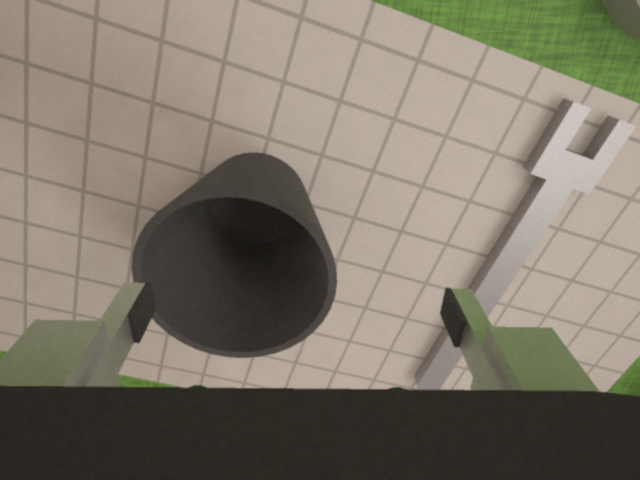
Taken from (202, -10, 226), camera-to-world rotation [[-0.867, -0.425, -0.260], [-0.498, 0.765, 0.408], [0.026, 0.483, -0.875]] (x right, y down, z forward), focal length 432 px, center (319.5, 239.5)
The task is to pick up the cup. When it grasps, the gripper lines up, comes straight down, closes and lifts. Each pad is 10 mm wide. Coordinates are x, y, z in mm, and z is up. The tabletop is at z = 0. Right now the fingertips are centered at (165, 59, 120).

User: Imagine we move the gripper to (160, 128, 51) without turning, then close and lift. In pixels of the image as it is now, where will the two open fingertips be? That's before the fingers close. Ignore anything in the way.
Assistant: (159, 314) and (331, 317)

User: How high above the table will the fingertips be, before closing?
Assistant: 51 mm

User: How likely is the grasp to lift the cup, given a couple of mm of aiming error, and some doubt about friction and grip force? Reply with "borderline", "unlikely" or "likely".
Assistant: unlikely
